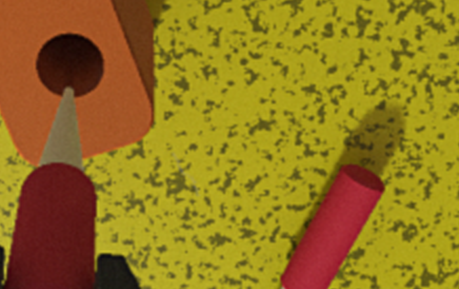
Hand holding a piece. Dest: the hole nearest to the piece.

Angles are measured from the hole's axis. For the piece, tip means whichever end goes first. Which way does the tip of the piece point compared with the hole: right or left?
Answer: Left
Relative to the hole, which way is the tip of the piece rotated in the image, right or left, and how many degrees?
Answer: Left, 1.8 degrees
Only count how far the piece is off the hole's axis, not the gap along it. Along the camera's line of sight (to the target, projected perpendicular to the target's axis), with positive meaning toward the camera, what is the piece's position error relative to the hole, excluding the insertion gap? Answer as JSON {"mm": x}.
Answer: {"mm": -1.2}
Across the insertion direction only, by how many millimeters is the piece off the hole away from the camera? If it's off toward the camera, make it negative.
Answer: +1.2 mm
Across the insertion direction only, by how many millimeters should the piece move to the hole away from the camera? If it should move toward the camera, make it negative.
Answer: -1.2 mm
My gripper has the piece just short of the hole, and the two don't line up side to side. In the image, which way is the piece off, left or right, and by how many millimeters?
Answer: Right, 0.7 mm
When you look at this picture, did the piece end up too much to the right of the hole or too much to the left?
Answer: right
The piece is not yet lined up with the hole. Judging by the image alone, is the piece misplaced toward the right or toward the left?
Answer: Toward the right
